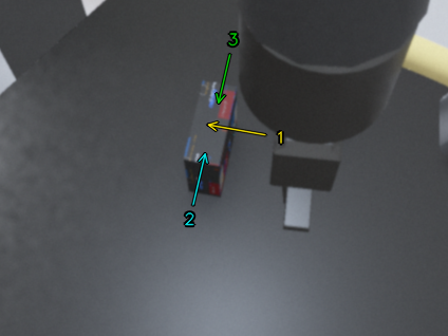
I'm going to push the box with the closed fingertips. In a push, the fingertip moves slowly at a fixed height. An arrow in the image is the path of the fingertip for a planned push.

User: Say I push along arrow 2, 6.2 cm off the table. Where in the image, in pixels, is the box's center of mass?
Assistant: (212, 140)

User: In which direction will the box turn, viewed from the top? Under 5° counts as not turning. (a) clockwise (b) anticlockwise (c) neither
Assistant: c
